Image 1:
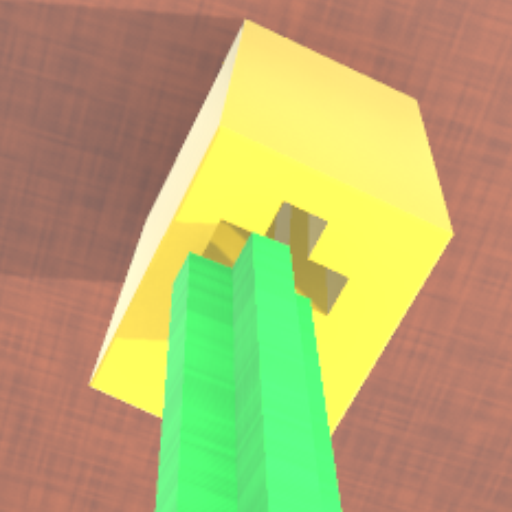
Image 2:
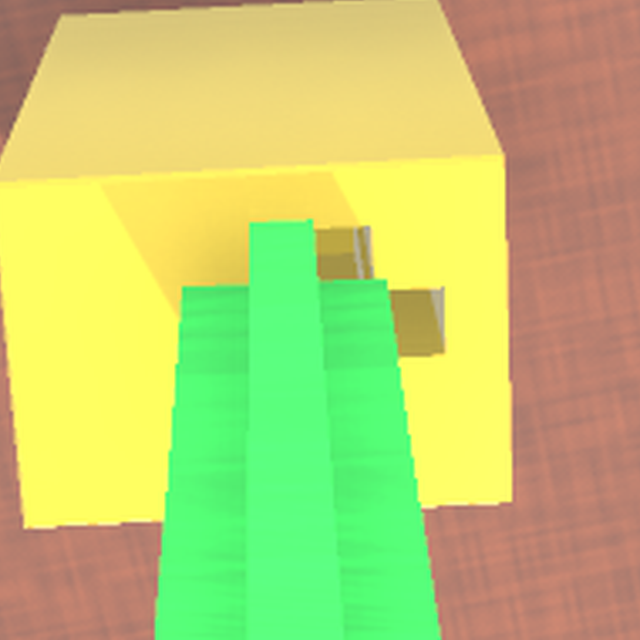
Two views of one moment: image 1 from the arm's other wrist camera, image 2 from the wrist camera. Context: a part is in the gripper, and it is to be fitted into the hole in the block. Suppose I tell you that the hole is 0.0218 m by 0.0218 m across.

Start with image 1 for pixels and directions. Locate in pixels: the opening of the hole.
x=274, y=268

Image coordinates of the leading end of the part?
x=241, y=291

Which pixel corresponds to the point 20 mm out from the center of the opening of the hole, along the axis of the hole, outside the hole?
x=268, y=351

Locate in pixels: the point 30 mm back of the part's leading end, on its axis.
x=247, y=445

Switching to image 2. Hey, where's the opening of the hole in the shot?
x=338, y=327

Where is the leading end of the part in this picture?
x=285, y=309

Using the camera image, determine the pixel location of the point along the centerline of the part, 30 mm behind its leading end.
x=293, y=540

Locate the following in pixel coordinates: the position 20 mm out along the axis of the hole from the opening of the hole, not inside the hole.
x=351, y=447

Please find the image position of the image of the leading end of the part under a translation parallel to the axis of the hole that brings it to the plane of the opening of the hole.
x=285, y=302

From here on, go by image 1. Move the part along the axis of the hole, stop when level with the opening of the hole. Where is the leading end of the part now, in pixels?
x=242, y=286

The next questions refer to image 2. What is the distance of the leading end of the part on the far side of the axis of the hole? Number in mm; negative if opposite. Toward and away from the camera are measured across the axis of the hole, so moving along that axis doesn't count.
-3

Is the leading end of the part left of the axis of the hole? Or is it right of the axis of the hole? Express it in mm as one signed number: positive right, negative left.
-5

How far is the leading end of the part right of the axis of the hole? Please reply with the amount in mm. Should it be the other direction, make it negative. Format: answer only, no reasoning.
-5

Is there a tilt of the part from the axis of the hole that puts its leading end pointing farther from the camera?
no

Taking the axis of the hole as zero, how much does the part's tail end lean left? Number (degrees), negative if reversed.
0.6

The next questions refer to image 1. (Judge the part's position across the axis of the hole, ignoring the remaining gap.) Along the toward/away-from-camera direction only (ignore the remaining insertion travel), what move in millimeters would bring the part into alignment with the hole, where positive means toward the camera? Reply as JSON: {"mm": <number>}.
{"mm": 4}

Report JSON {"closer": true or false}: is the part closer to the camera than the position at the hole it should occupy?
{"closer": false}
